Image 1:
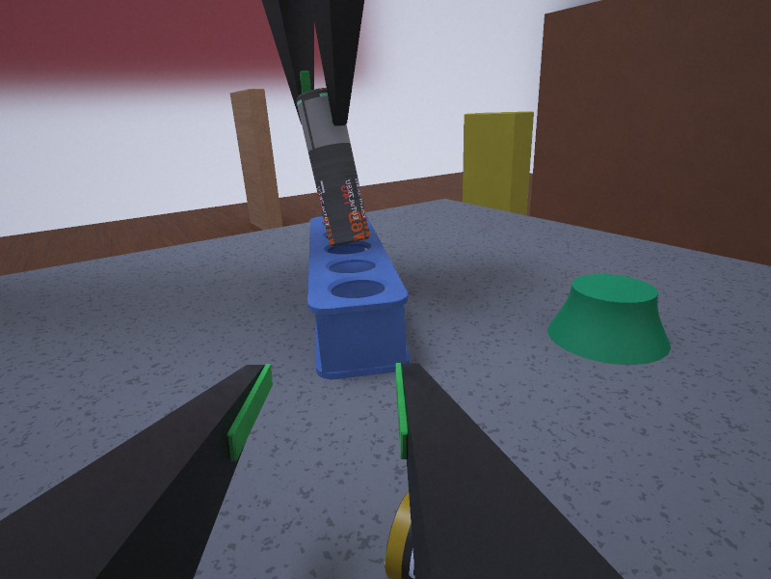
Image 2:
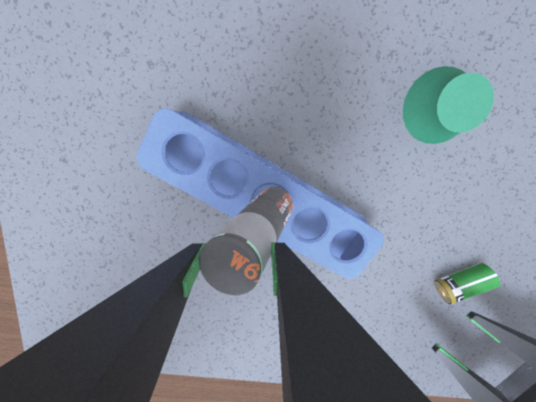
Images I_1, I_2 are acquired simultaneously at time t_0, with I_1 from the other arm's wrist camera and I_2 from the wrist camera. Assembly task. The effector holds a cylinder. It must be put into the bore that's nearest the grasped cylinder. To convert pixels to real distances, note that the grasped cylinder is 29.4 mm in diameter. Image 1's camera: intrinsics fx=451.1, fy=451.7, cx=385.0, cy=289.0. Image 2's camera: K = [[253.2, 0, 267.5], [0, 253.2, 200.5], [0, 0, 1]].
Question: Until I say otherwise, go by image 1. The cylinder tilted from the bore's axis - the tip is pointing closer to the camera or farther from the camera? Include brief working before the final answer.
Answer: If it were straight, the cylinder would be seen about 75° from end-on
It's seen about 87° from end-on
Its back end leans 87 - 75 = 12° farther from the camera, so its tip points closer to the camera
So: closer
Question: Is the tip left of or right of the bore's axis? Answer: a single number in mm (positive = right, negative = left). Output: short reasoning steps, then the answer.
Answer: Tip at (350, 242), bore at (347, 247)
Gap along the axis ≈ 4.5 mm
Pushed straight in, it lands at (350, 248)
Its miss has a component of 3.0 px right
Scale that way ≈ 1.41 px/mm
Offset = 3.0 / 1.41 = 2.1 mm
So: 2.1
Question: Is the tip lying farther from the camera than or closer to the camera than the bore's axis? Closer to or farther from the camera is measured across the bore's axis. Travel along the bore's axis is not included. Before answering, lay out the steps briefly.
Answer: Image 1: tip at (350, 242), bore at (347, 247)
Image 2: tip at (275, 204), bore at (270, 202)
Let g be the gap along the axis, d the offset away from image 1's camera, and s the offset to the right in image 1
s ≈ 2.1 mm
In image 1 it looks 3.4 mm out along the axis: 0.96 g + 0.28 d = 3.4
In image 2 it looks 3.8 mm across the axis (right is positive): -0.79 d + 0.61 s = 3.8
Solving: g = 4.5 mm, d = -3.2 mm
So: closer
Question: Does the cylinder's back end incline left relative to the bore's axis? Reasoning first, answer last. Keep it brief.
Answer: Tip at (350, 242)
50 mm back along its center line: (334, 170)
If it were straight, that would be at (344, 168)
The difference has a component of 10.5 px left
At about 1.49 px/mm, that's 10.5 / 1.49 = 7.0 mm
Its back end leans asin(7.0 / 50) = 8° that way, so its tip points right
So: yes
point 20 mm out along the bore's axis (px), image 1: (345, 219)
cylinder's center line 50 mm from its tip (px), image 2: (258, 227)
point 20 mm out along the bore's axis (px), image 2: (271, 210)
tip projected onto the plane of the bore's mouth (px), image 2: (275, 202)
